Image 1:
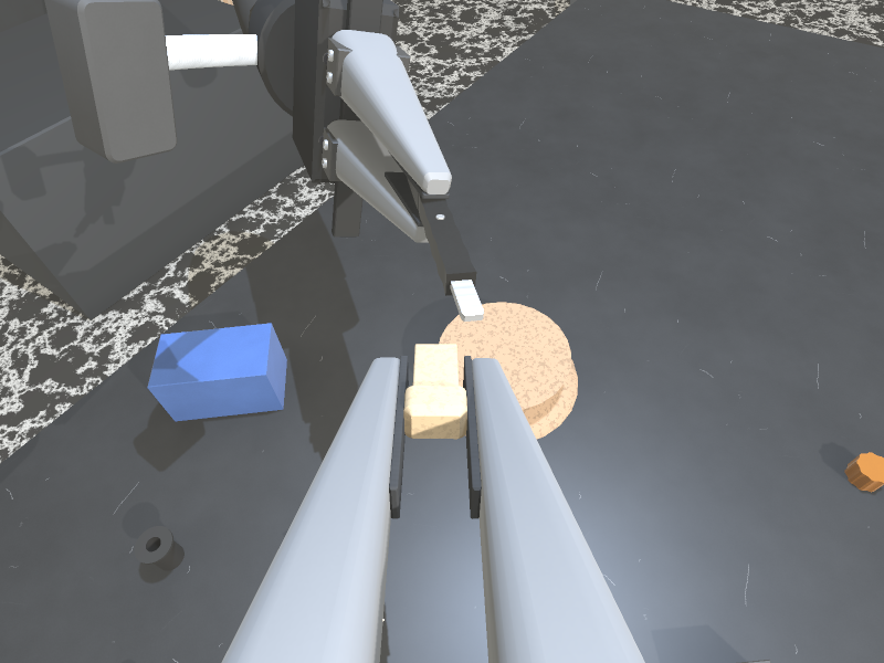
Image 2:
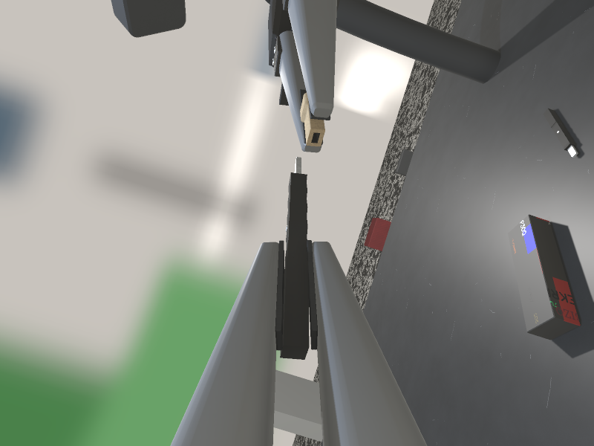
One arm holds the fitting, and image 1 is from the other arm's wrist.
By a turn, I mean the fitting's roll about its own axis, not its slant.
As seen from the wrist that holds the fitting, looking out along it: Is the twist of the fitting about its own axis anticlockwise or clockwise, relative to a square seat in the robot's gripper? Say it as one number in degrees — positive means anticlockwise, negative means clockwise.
-9
